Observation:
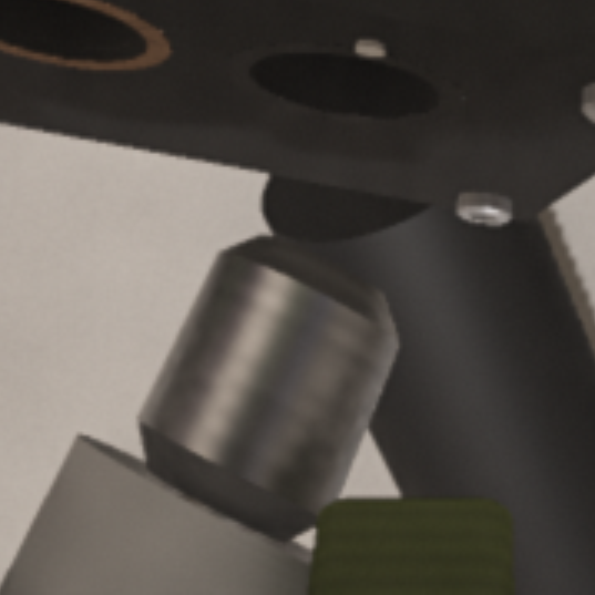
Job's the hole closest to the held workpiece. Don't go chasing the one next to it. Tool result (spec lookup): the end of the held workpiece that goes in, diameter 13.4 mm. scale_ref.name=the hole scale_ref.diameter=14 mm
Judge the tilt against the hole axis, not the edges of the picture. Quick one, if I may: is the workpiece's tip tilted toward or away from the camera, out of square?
Toward
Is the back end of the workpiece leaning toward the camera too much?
No
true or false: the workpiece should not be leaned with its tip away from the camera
false
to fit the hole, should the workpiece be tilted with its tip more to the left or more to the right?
left
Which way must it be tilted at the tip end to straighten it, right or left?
left
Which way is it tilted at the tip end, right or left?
right
